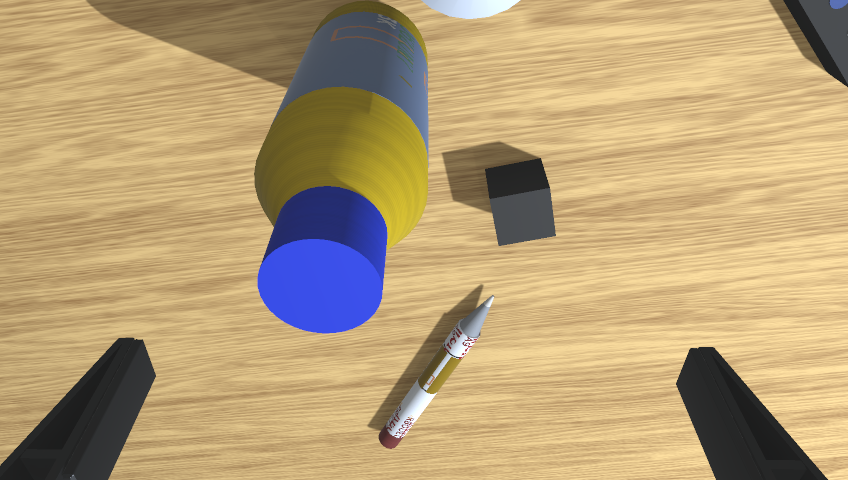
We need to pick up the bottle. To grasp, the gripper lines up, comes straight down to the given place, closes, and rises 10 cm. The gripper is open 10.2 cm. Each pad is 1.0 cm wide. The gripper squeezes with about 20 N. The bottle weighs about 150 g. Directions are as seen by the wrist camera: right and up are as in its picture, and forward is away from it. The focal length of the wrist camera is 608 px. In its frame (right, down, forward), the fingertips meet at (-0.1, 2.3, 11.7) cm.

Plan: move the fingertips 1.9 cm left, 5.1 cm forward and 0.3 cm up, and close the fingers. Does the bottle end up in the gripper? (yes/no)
no

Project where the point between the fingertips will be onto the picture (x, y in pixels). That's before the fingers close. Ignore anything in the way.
(349, 312)

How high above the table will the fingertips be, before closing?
12.2 cm
